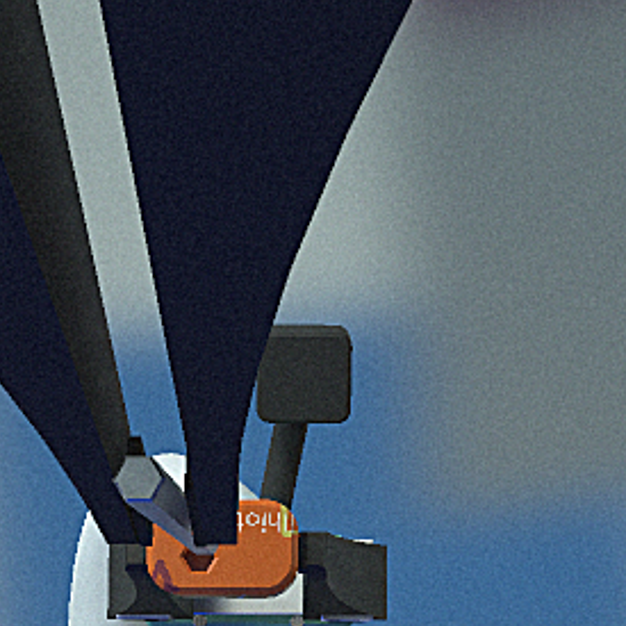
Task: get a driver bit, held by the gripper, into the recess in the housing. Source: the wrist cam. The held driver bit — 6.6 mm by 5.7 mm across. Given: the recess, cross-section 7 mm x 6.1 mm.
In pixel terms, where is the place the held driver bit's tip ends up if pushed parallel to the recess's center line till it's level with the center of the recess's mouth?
[217, 554]
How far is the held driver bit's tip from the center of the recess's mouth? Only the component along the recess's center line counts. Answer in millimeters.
Can't tell exactly from nearly end-on: about 13 to 38 mm. A side view would help.
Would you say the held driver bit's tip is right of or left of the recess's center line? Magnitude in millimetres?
Right, 4.1 mm
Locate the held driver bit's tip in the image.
[205, 539]
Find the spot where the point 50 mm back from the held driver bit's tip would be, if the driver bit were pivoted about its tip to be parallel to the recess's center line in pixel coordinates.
[177, 505]
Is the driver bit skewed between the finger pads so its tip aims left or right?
Right
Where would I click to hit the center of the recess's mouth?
[198, 557]
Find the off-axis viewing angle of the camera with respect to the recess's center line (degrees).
7 deg
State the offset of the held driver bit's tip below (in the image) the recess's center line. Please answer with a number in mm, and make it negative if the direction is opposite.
-0.6
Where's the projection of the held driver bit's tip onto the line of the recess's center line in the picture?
[183, 542]
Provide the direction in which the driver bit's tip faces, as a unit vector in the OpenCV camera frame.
[0.00, 0.08, 1.00]
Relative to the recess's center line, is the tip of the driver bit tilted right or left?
Right
